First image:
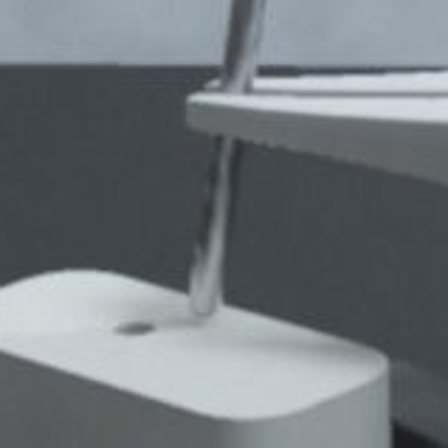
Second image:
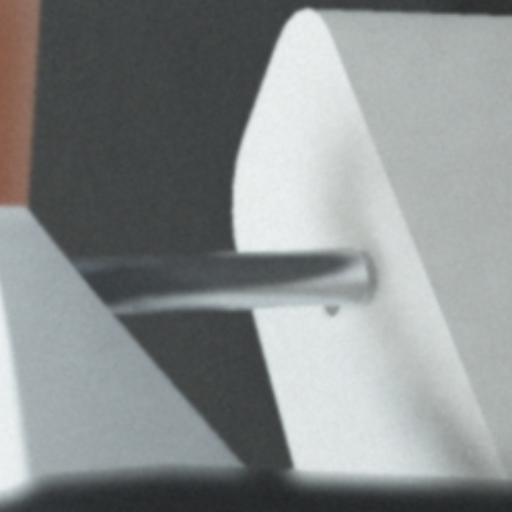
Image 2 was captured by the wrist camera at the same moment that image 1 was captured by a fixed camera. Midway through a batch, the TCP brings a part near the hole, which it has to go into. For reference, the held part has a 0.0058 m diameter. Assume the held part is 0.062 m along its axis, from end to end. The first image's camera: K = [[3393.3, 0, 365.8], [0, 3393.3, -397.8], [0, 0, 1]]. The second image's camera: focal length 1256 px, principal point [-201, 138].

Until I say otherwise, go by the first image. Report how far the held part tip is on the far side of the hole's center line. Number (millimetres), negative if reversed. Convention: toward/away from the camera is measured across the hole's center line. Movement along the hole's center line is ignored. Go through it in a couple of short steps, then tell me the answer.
The first image: tip at [203, 311], hole at [133, 328]
The second image: tip at [359, 275], hole at [329, 282]
Let g be the gap along the axis, d the offset away from the first image's camera, and s the offset to the right in the first image
s ≈ 12.0 mm
In the first image it looks 2.3 mm out along the axis: 0.94 g + 0.33 d = 2.3
In the second image it looks -0.9 mm across the axis (down is positive): -1.0 d + 0.08 s = -0.9
Solving: g = 1.8 mm, d = 1.9 mm
Final answer: 1.9
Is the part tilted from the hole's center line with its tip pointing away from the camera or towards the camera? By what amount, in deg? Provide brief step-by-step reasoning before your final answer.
If it were straight, the part would be seen about 71° from end-on
It's seen about 68° from end-on
Its rear end leans 71 - 68 = 3° towards the camera, so its tip points away from the camera
Final answer: Away, 3°
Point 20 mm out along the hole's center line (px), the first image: [131, 214]
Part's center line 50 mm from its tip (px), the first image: [243, 35]
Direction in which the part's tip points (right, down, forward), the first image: [-0.14, 0.97, 0.18]
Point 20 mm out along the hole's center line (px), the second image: [147, 275]
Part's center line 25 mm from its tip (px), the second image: [122, 285]
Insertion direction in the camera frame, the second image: [1.00, 0.04, -0.03]
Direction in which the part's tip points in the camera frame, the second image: [0.99, -0.03, 0.13]
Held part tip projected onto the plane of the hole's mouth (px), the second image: [376, 275]
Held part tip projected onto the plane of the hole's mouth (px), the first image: [204, 321]
